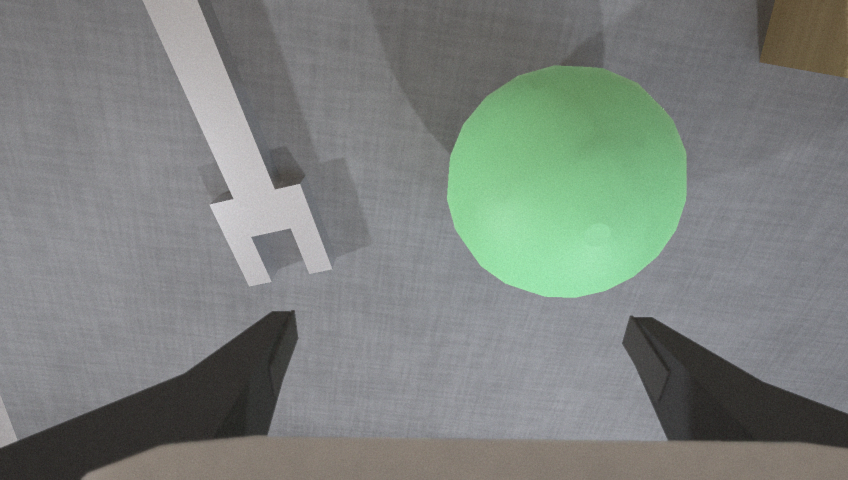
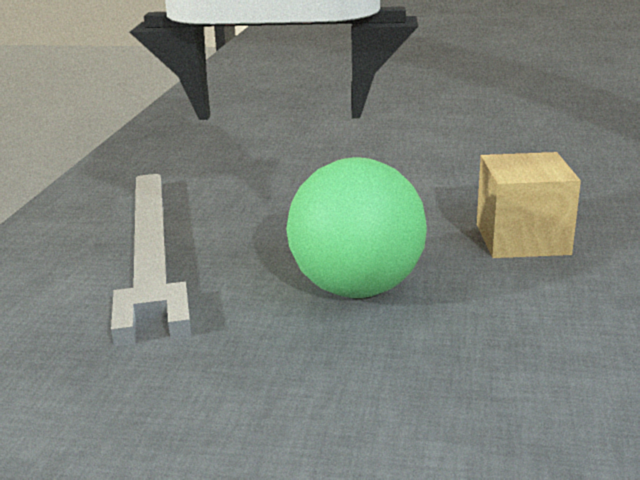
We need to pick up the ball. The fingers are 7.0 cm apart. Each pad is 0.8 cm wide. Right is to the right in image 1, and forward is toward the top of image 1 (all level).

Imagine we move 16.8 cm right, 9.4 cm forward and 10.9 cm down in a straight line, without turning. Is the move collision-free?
No
